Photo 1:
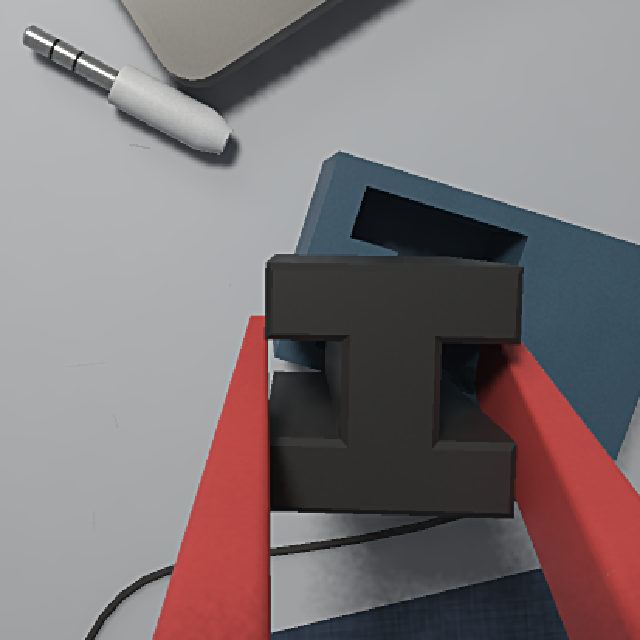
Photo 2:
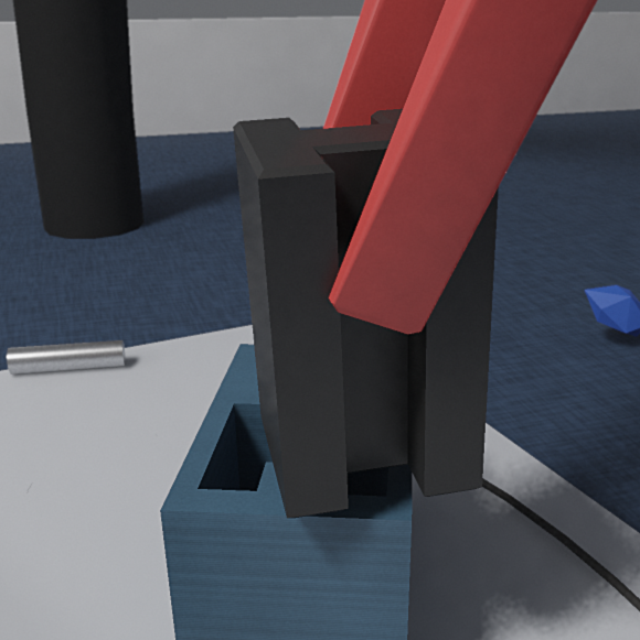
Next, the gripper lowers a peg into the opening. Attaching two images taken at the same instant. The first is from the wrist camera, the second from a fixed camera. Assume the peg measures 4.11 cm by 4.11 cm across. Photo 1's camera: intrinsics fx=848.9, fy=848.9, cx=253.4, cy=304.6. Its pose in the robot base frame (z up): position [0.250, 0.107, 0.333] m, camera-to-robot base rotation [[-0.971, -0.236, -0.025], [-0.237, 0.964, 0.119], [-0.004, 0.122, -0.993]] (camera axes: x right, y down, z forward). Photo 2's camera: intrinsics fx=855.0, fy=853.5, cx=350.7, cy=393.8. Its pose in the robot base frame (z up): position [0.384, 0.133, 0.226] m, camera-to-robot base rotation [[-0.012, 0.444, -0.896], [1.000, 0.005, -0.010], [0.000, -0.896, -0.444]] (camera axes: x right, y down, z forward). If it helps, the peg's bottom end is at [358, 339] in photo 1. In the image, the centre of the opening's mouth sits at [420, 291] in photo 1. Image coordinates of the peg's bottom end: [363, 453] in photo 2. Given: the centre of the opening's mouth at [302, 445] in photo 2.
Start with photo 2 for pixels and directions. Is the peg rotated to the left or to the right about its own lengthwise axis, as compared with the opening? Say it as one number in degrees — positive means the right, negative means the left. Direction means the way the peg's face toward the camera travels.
+16

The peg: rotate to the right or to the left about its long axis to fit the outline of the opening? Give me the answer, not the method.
Left

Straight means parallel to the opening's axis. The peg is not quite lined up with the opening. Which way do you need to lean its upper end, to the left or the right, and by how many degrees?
To the right, 2°

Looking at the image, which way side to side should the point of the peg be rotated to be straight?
Left

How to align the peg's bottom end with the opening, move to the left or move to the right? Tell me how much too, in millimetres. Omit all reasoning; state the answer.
Left, 14.1 mm

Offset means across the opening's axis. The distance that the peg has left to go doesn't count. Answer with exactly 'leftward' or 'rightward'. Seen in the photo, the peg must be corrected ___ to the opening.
leftward

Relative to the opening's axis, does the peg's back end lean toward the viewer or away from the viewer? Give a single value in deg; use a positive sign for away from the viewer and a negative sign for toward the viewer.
-3

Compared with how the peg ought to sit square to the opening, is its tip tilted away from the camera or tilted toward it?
Away from the camera

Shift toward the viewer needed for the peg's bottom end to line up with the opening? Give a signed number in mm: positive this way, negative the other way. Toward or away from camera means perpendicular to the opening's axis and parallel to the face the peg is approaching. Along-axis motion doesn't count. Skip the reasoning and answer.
-13.3
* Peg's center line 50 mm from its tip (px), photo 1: [378, 372]
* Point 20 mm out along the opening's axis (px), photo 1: [437, 301]
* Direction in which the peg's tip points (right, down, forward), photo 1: [0.05, -0.08, 1.00]
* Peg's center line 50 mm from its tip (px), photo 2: [357, 240]
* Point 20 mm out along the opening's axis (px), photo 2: [300, 370]
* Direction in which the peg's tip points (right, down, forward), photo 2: [0.03, 0.87, 0.49]
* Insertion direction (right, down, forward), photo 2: [0.00, 0.90, 0.44]
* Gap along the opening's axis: 5.2 mm
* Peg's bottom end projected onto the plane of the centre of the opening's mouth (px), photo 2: [363, 473]
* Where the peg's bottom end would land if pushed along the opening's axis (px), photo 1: [356, 336]
